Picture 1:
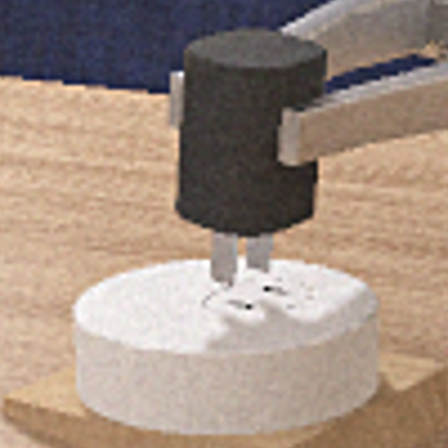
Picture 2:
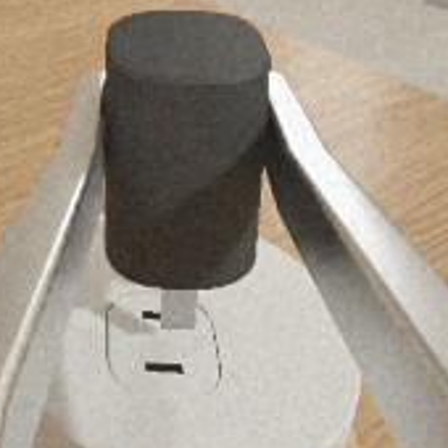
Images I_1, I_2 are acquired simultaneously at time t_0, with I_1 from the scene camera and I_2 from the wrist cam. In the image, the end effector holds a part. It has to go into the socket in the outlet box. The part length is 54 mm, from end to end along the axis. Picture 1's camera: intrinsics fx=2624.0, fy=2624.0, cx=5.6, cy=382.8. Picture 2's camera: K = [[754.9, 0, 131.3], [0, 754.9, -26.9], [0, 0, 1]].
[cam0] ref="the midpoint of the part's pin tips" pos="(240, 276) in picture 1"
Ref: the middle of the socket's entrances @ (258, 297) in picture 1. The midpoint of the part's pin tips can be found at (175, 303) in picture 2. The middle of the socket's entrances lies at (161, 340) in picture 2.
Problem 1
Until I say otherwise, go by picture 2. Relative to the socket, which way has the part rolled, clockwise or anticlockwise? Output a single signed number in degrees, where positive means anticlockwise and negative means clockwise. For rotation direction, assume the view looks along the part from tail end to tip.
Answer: -2
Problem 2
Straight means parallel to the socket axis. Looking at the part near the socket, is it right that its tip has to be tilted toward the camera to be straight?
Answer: Yes
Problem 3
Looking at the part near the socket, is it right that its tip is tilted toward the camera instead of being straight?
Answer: No
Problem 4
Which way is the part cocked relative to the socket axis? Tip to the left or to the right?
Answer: right
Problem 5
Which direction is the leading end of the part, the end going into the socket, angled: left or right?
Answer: right
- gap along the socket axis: 6 mm
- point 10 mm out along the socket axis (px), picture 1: (257, 256)
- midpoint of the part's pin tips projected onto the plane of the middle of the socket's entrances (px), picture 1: (240, 300)
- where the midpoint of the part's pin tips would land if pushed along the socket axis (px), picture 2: (171, 327)
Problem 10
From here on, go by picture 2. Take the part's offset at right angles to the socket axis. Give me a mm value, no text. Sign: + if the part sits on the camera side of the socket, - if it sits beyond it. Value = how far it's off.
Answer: -4
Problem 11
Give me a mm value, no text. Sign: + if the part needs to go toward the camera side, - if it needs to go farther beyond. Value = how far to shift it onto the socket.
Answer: 4
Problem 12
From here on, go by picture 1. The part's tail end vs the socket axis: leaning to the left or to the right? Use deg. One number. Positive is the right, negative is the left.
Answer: +5
